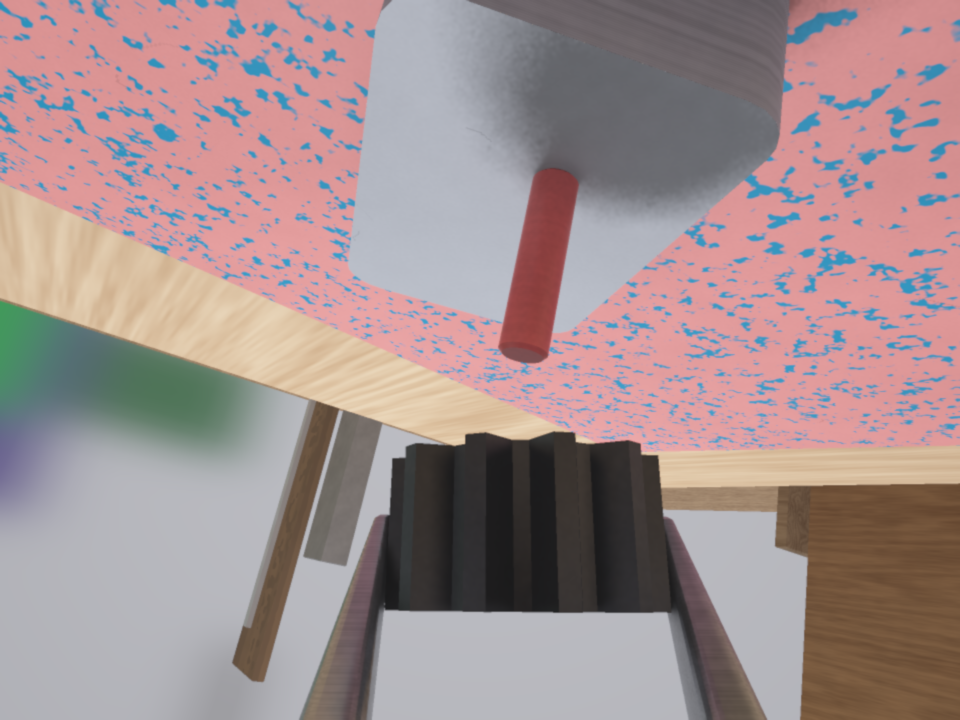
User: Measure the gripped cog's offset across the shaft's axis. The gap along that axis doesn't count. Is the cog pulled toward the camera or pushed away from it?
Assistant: pushed
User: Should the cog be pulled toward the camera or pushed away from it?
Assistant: pulled
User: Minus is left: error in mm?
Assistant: 3.2 mm
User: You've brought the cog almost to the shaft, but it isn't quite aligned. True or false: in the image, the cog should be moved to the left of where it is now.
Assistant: True
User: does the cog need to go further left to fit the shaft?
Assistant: yes
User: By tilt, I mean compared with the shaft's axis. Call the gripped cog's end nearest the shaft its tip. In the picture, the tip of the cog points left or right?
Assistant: left
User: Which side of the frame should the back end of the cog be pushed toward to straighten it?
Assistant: Left
